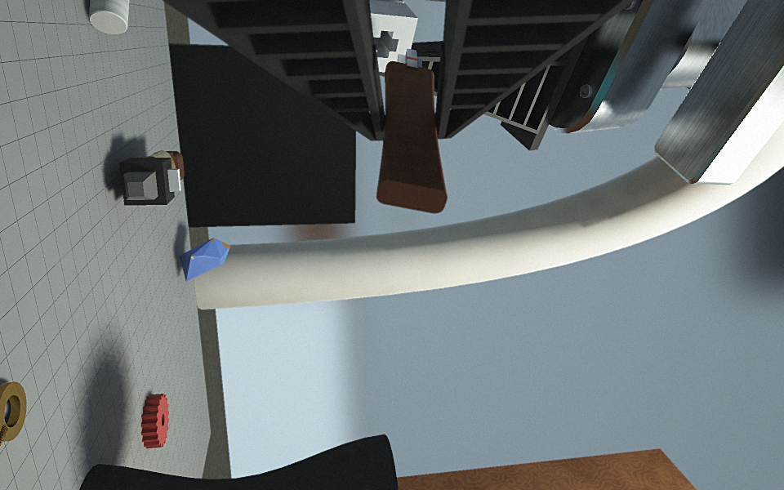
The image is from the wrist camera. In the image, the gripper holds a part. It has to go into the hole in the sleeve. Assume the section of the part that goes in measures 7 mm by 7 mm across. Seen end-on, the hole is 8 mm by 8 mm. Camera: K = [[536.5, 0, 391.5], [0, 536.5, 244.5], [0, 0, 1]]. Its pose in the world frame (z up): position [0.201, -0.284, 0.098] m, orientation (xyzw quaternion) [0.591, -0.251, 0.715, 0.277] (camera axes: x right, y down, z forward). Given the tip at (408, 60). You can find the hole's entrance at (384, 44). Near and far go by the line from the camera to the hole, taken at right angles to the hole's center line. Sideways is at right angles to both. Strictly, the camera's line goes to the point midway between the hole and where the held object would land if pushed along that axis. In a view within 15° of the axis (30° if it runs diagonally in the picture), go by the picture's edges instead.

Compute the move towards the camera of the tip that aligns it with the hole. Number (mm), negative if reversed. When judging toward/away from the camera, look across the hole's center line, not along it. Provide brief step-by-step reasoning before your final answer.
Tip at (408, 60), hole at (384, 44)
Gap along the axis ≈ 6.8 mm
Pushed straight in, it lands at (401, 50)
Its miss has a component of 15.2 px farther from the camera
Scale that way ≈ 3.03 px/mm
Offset = 15.2 / 3.03 = 5.0 mm
Answer: 5.0
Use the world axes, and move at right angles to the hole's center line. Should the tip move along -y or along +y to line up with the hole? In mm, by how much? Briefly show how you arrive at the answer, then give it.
Move right ≈ -3.0 mm, along [0.12, 0.63, 0.77]
Move farther from the camera ≈ -5.0 mm, along [0.10, -0.78, 0.62]
y: -3.0 × 0.63 + -5.0 × -0.78 = 2.0 mm
Answer: +y, 2.0 mm
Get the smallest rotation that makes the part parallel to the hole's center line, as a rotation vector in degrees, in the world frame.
[1, 19, 4]
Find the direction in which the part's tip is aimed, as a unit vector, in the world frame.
[0.98, -0.07, 0.17]
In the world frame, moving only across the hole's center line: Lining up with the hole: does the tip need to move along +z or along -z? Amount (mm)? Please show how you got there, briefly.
Move right ≈ -3.0 mm, along [0.12, 0.63, 0.77]
Move farther from the camera ≈ -5.0 mm, along [0.10, -0.78, 0.62]
z: -3.0 × 0.77 + -5.0 × 0.62 = -5.4 mm
Answer: -z, 5.4 mm
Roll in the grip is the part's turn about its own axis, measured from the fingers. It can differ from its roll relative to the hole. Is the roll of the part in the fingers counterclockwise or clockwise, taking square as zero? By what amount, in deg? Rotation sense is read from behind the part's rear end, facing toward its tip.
clockwise, 15°
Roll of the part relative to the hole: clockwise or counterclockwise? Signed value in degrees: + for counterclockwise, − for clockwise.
-1
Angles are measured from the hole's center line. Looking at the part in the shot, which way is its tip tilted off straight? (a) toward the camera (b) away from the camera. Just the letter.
b
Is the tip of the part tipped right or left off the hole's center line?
right
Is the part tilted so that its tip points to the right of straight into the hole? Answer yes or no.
yes
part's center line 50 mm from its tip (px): (410, 146)
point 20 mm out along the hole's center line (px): (406, 76)
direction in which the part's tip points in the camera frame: [0.02, -0.64, 0.77]
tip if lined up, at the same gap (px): (391, 54)
